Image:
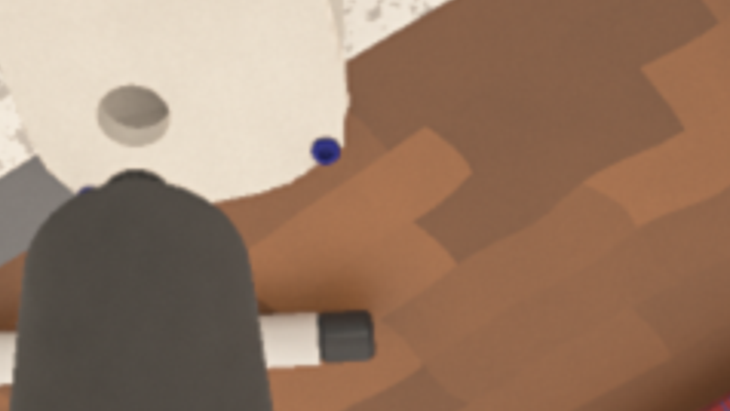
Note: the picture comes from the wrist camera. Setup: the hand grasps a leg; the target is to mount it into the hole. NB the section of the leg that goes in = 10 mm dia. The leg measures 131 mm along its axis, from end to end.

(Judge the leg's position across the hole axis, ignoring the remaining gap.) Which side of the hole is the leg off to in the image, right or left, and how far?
Right, 2.0 mm

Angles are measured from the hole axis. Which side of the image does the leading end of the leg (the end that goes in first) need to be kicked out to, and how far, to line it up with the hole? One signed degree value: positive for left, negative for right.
-4°

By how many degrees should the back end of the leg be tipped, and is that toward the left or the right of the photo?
4°, toward the left.

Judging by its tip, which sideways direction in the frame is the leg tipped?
Left

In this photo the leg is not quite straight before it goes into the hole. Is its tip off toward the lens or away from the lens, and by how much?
Away from the lens, 10°

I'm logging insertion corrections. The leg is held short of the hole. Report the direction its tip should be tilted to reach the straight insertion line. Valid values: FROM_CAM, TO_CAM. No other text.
TO_CAM

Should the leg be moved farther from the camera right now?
Yes
